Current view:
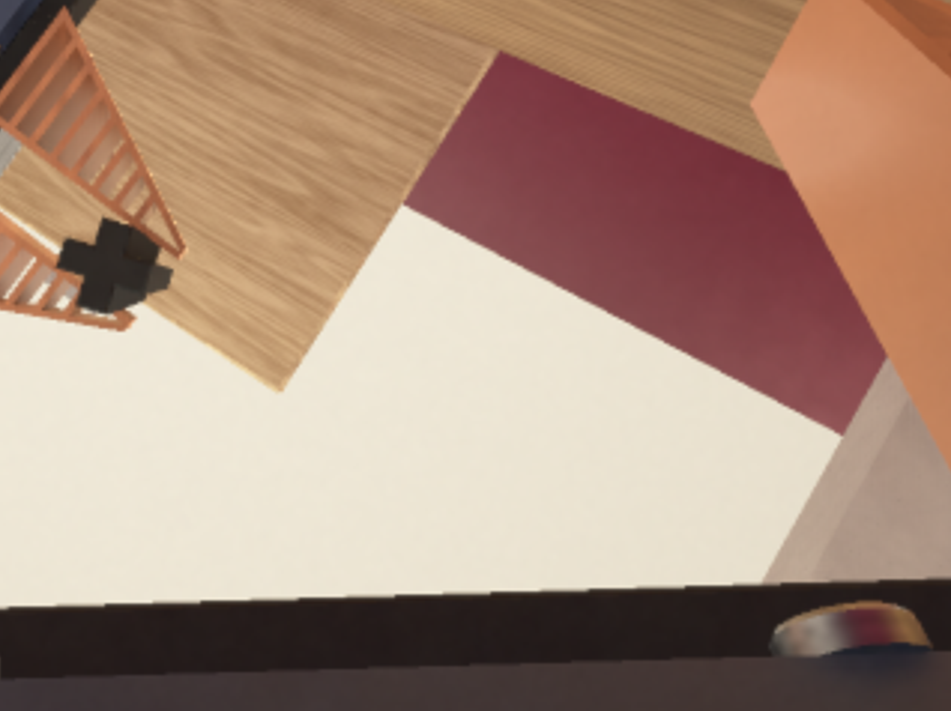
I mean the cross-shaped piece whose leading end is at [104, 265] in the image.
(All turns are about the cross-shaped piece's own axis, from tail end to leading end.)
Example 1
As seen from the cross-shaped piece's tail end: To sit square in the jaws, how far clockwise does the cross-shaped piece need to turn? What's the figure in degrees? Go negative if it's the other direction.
-20
